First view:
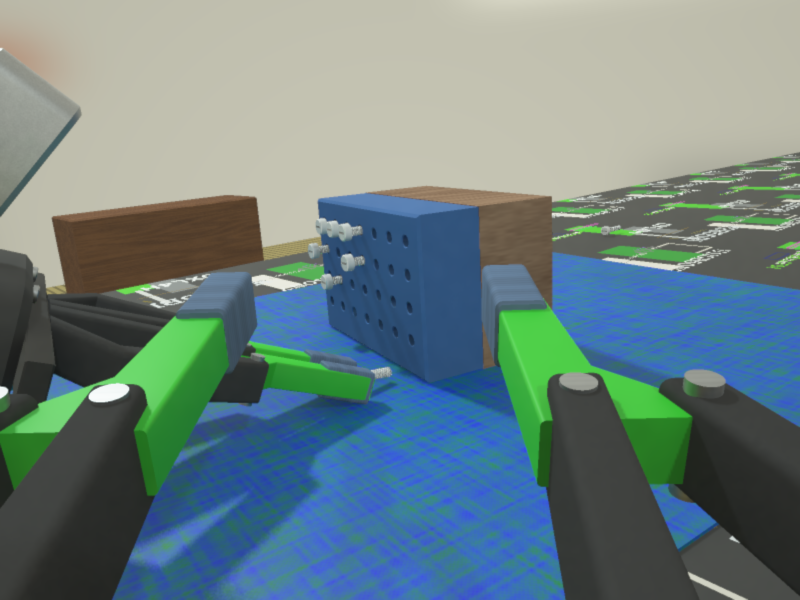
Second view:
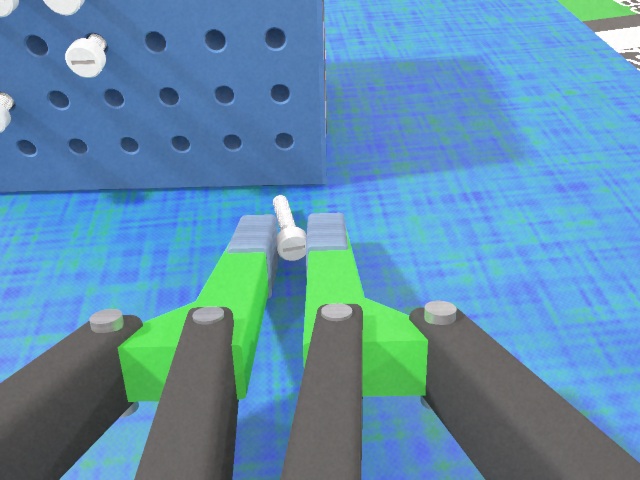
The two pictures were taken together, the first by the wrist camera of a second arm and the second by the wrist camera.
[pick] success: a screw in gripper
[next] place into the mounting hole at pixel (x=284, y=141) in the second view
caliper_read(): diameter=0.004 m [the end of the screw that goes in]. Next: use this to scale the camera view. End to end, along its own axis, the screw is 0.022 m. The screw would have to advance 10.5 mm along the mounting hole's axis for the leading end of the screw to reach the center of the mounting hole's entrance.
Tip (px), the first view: [388, 371]
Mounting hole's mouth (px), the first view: [410, 340]
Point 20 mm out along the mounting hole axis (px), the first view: [367, 350]
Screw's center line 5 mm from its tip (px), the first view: [379, 373]
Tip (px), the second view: [279, 201]
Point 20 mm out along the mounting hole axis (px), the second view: [280, 188]
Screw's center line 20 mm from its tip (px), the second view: [292, 244]
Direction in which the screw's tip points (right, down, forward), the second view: [-0.21, -0.56, 0.80]
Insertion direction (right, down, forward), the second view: [0.00, -0.69, 0.72]
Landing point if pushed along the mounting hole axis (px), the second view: [281, 177]
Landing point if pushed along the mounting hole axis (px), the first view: [410, 366]
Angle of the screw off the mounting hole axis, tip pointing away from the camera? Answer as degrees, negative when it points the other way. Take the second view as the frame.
10.4
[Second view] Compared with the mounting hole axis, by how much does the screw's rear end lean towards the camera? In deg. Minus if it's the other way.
10.4
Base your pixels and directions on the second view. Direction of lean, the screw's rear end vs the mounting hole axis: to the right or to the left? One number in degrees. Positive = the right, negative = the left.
10.9
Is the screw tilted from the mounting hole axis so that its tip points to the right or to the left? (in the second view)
Left
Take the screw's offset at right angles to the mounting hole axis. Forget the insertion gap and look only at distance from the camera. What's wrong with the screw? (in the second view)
Too far from the camera.
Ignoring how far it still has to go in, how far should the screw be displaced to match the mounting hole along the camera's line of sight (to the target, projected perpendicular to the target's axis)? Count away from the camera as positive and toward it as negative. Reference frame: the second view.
-11.9 mm
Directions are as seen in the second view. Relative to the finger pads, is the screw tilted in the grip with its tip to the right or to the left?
Left
